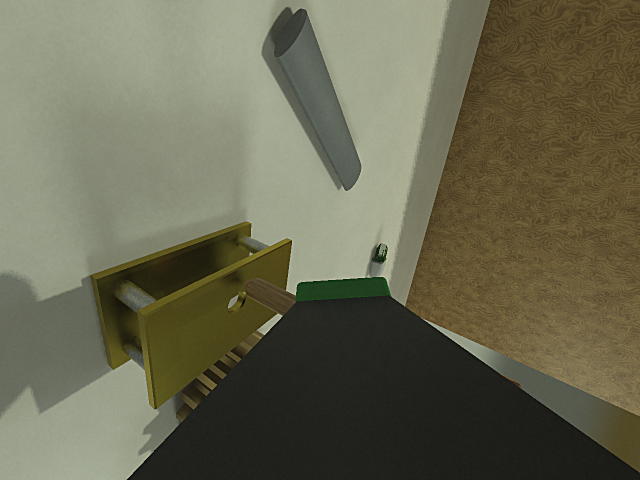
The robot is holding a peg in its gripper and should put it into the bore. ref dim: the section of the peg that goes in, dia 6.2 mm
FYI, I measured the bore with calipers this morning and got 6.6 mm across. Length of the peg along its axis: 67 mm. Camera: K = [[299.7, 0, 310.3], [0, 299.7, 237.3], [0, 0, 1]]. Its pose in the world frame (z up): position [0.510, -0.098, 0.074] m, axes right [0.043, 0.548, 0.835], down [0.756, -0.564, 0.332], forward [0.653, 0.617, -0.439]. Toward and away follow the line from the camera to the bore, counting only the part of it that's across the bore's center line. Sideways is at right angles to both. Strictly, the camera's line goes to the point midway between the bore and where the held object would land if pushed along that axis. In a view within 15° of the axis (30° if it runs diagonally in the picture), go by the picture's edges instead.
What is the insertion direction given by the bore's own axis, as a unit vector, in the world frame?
[0.00, 0.00, -1.00]
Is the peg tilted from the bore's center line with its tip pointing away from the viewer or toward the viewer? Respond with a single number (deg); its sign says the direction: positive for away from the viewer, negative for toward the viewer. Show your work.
If it were straight, the peg would be seen about 57° from end-on
It's seen about 48° from end-on
Its tail end leans 57 - 48 = 9° toward the viewer, so its tip points away from the viewer
Answer: 9
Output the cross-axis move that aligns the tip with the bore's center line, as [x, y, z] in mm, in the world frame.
[5.3, -4.1, 0.0]
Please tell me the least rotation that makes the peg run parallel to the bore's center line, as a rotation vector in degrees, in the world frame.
[-4, 8, 0]
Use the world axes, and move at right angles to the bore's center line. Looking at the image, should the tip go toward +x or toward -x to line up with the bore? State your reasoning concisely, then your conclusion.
Move toward the bottom of the picture ≈ 6.0 mm, along [0.44, -0.90, 0.00]
Move away from the viewer ≈ 2.9 mm, along [0.90, 0.44, 0.00]
x: 6.0 × 0.44 + 2.9 × 0.9 = 5.2 mm
Answer: +x
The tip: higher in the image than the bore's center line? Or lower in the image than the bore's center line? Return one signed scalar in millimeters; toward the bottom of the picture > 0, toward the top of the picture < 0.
-6.0
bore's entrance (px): [237, 302]
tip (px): [246, 283]
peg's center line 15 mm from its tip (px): [283, 302]
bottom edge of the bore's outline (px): [231, 312]
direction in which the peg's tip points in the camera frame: [-0.78, -0.25, 0.57]
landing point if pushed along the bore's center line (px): [243, 282]
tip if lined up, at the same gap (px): [240, 304]
